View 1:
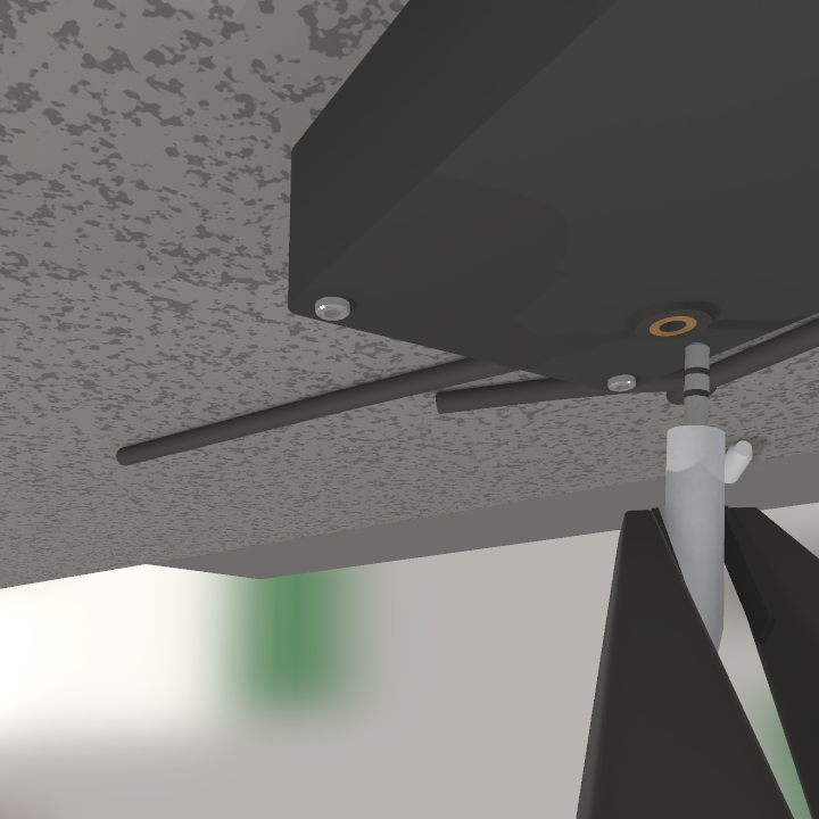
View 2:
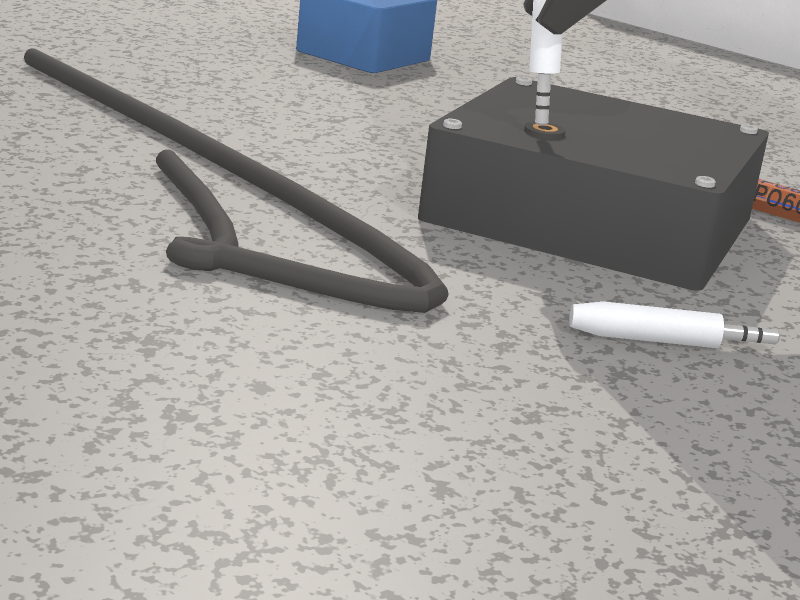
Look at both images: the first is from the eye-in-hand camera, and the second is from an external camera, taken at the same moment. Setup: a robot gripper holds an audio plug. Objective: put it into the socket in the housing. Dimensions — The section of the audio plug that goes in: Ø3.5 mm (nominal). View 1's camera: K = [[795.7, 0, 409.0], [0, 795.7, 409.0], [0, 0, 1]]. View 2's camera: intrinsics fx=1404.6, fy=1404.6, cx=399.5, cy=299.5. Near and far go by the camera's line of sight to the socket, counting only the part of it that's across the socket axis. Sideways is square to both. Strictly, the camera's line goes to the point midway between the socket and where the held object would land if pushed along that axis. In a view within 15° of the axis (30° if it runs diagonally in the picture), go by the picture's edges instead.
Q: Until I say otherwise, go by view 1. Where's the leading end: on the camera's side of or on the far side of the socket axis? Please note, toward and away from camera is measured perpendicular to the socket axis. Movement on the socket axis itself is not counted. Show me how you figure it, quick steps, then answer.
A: View 1: leading end at (697, 345), socket at (672, 326)
View 2: leading end at (541, 124), socket at (545, 127)
Let g be the gap along the axis, d the offset away from view 1's camera, and s the offset to the right in view 1
s ≈ 3.1 mm
In view 1 it looks 3.5 mm out along the axis: 0.92 g + 0.4 d - 0.01 s = 3.5
In view 2 it looks -1.1 mm across the axis (right is positive): -0.77 d + 0.63 s = -1.1
Solving: g = 2.1 mm, d = 4.0 mm
Answer: far side
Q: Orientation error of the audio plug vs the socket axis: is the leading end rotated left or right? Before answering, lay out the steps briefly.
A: Leading end at (697, 345)
30 mm back along its center line: (693, 540)
If it were straight, that would be at (729, 540)
The difference has a component of 35.5 px left
At about 7.5 px/mm, that's 35.5 / 7.5 = 4.7 mm
Its rear end leans asin(4.7 / 30) = 9° that way, so its leading end points right
Answer: right
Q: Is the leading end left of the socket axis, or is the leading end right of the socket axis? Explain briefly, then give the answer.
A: Leading end at (697, 345), socket at (672, 326)
Gap along the axis ≈ 2.1 mm
Pushed straight in, it lands at (695, 332)
Its miss has a component of 21.3 px right
Scale that way ≈ 6.96 px/mm
Offset = 21.3 / 6.96 = 3.1 mm
Answer: right
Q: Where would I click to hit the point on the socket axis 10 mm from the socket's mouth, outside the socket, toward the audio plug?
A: (682, 387)
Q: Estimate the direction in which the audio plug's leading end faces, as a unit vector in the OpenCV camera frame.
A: [0.12, -0.95, 0.28]
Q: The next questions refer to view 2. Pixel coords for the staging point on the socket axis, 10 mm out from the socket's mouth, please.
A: (550, 91)
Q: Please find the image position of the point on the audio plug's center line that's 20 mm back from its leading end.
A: (546, 48)
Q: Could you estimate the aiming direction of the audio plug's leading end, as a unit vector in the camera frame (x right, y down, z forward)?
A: [-0.03, 0.96, 0.27]
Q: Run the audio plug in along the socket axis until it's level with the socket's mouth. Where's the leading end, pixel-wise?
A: (540, 132)
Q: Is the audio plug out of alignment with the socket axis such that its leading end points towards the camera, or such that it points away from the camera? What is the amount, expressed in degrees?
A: towards, 7°
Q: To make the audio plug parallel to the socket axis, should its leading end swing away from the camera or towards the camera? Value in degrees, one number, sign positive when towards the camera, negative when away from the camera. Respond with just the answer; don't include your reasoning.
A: -7
